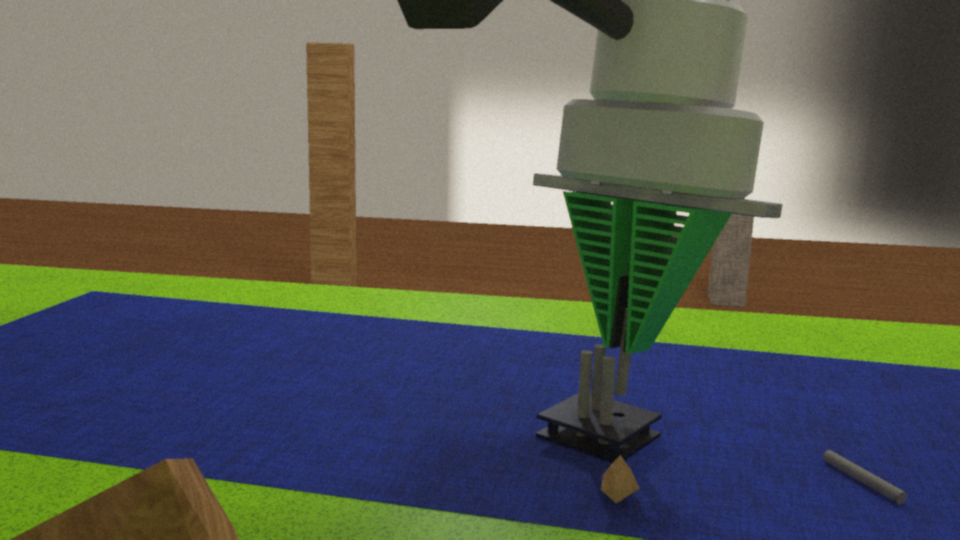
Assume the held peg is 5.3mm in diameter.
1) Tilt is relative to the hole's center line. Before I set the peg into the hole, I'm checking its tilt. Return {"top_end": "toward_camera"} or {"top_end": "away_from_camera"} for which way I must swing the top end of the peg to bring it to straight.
{"top_end": "toward_camera"}
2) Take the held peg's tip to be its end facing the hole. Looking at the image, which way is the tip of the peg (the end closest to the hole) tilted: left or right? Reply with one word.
left
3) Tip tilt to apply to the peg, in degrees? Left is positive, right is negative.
-4°
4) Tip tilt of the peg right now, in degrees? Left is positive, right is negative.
+4°
